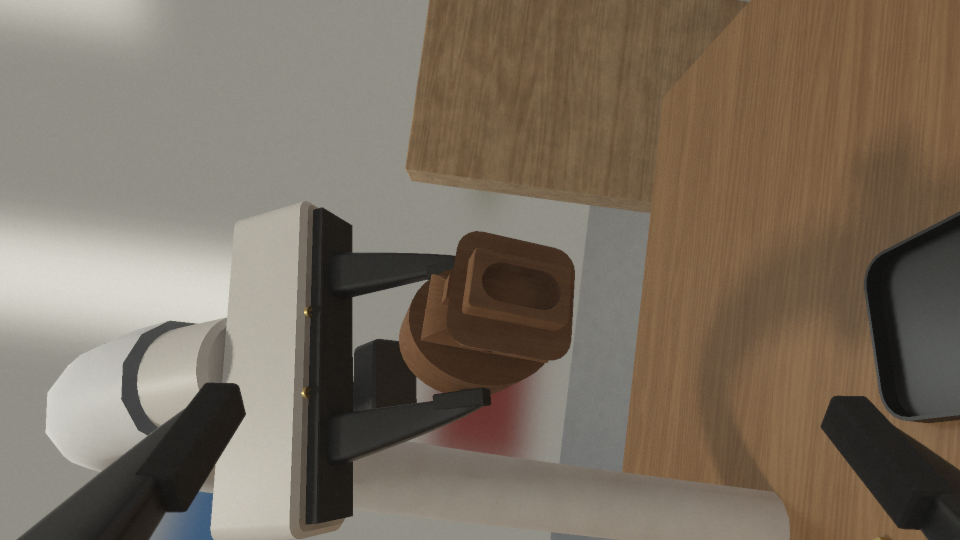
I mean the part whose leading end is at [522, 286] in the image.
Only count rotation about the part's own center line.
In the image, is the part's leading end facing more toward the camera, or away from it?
Toward
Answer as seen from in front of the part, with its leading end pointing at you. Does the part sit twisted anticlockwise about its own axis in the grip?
No
